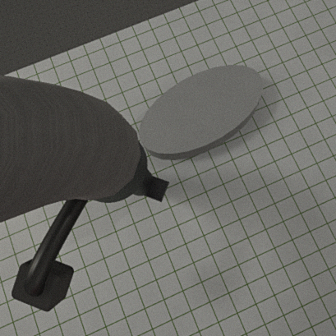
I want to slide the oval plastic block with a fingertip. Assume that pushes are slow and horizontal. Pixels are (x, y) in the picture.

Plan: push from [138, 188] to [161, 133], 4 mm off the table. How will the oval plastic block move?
It slides, and turns clockwise by about 10° (seen from above).
